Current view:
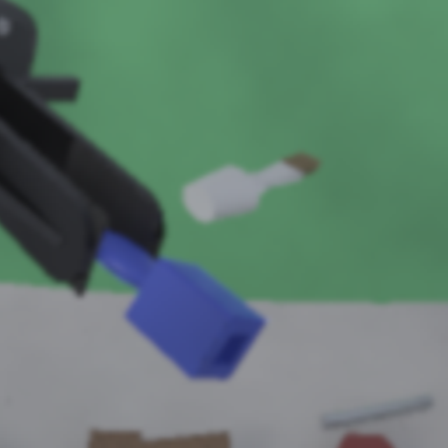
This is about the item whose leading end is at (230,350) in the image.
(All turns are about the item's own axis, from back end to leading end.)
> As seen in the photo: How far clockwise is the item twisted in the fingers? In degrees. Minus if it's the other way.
19
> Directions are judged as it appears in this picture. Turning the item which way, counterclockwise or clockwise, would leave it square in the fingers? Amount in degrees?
Counterclockwise, 19 degrees
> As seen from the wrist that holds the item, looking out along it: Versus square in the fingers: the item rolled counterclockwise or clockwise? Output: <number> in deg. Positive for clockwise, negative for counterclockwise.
-19
